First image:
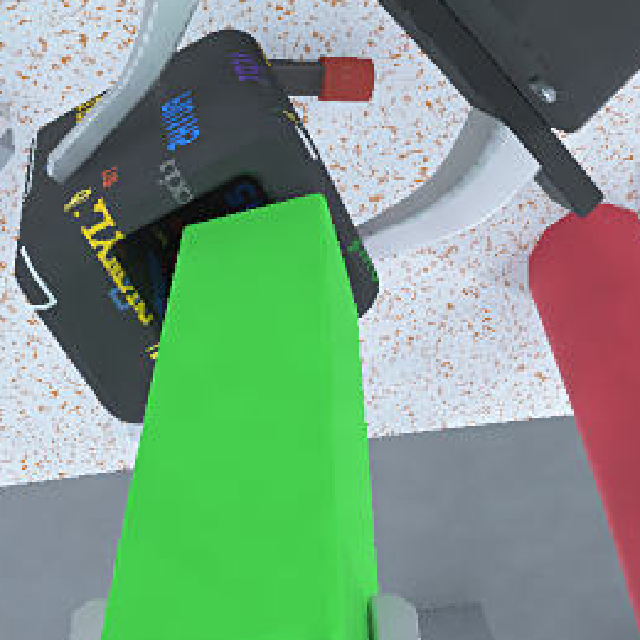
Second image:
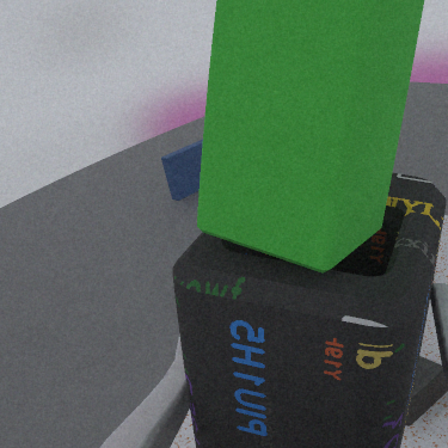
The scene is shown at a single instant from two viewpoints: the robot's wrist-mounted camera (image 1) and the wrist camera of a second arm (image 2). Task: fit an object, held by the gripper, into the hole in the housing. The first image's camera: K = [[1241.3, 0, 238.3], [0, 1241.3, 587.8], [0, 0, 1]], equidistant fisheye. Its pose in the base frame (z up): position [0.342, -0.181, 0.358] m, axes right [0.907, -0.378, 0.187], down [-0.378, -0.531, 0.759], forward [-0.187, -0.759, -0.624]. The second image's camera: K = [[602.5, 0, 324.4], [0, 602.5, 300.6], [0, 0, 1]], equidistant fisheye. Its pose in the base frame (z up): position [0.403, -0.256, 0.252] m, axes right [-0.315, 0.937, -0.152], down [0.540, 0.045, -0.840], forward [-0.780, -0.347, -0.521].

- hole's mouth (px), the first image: [218, 274]
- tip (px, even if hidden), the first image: [272, 271]
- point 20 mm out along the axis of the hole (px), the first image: [232, 337]
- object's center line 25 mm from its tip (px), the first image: [267, 354]
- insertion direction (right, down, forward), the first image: [-0.10, -0.63, 0.77]
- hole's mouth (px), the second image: [322, 222]
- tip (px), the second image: [292, 230]
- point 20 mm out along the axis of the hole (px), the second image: [328, 100]
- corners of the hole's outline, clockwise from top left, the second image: [275, 182], [407, 203], [383, 275], [222, 246]
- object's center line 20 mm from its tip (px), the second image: [311, 96]
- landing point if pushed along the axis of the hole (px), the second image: [292, 241]
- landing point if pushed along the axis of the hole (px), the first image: [270, 266]
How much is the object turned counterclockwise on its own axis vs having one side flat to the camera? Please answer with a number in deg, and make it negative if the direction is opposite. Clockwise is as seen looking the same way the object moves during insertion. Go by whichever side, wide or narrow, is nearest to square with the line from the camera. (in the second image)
-25
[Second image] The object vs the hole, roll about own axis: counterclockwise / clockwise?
clockwise
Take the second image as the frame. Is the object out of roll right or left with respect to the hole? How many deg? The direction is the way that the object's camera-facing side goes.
11° left
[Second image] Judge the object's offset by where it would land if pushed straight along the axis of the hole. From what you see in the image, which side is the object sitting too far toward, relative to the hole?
The left
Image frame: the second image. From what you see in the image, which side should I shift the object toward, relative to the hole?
The right
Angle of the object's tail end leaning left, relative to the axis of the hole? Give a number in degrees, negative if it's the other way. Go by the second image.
-6
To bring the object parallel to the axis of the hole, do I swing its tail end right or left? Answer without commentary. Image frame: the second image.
left
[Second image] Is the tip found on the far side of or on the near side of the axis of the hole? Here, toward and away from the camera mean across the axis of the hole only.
near side
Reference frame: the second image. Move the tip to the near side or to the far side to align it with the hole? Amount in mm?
6.2 mm to the far side
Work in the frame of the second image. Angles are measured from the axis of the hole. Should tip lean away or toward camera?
away
